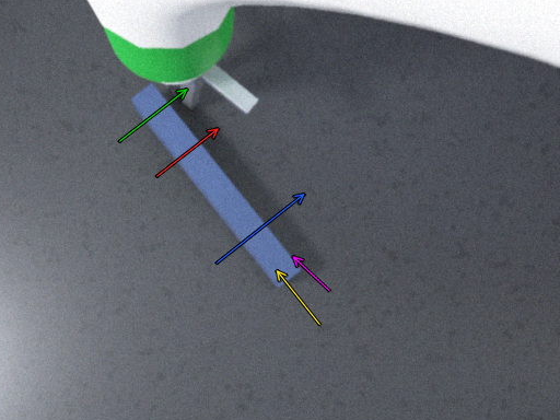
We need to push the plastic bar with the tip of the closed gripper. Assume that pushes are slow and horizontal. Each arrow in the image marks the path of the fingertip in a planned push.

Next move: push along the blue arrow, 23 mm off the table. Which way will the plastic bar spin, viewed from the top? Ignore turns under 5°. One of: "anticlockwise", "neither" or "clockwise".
anticlockwise
